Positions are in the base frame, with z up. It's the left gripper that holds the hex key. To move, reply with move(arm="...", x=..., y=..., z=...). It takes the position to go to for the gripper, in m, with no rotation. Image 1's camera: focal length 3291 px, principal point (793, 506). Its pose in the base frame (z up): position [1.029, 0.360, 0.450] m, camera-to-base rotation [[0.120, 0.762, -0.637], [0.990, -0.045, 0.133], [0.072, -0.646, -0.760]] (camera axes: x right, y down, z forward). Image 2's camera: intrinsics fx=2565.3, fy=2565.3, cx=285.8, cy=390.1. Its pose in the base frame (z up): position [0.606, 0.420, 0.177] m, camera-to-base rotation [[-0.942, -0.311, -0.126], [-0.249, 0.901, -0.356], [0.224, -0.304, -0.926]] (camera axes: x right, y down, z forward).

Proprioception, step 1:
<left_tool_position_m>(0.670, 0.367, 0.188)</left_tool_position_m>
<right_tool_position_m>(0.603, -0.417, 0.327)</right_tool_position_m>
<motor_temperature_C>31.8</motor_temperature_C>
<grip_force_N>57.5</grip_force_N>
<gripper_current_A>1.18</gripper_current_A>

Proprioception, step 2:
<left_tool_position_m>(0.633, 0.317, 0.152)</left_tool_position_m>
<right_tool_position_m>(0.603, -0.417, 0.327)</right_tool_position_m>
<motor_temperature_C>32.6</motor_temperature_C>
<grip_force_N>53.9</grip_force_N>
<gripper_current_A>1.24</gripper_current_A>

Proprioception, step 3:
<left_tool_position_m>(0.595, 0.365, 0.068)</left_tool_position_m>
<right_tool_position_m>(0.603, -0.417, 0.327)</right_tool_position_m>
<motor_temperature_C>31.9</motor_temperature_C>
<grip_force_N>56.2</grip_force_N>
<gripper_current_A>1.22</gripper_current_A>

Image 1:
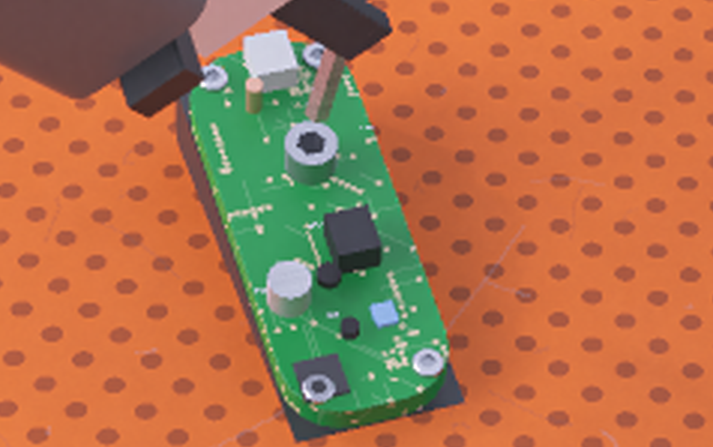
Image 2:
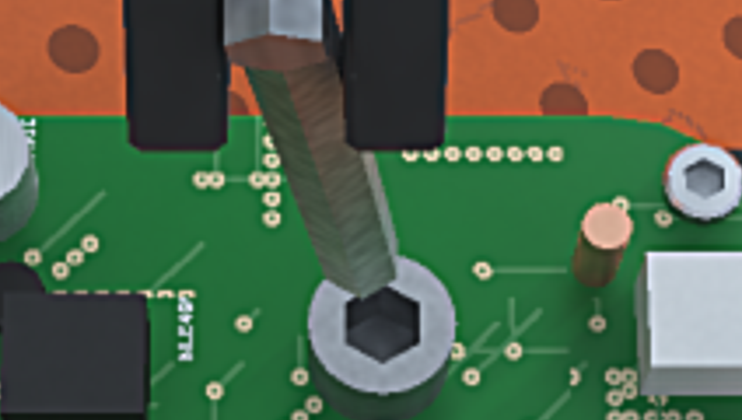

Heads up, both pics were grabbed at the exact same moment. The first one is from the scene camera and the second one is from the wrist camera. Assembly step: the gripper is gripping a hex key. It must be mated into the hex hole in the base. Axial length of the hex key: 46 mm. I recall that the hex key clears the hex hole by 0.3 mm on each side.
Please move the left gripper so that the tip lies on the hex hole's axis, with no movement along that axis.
move(arm="left", x=0.594, y=0.364, z=0.068)

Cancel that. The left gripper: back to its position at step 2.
move(arm="left", x=0.633, y=0.317, z=0.152)

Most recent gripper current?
1.22 A

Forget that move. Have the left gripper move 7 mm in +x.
move(arm="left", x=0.602, y=0.365, z=0.068)
